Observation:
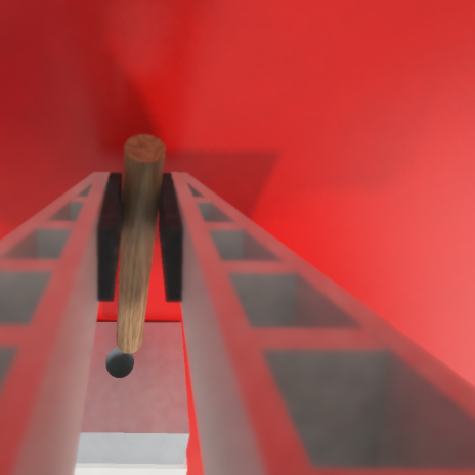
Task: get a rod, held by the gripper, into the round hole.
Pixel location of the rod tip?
[129, 339]
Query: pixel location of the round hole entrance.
[119, 362]
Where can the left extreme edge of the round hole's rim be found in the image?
[105, 363]
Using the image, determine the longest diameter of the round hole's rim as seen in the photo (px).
31 px
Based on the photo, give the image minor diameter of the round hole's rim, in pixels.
28 px
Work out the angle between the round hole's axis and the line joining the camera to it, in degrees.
23°
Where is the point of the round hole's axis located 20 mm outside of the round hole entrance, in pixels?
[117, 327]
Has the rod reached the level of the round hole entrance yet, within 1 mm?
No
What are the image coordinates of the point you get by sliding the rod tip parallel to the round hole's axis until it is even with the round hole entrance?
[129, 356]
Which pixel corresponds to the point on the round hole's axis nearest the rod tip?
[118, 345]
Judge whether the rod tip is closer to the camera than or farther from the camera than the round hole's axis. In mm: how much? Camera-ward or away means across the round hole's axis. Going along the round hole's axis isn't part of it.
Farther, 1.4 mm
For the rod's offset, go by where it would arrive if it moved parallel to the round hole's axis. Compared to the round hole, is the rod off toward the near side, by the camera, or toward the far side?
Toward the far side, 1.4 mm.
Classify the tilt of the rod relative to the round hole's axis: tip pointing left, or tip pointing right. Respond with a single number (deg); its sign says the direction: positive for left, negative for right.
3
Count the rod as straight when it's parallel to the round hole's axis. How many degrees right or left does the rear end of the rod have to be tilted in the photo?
3° left.
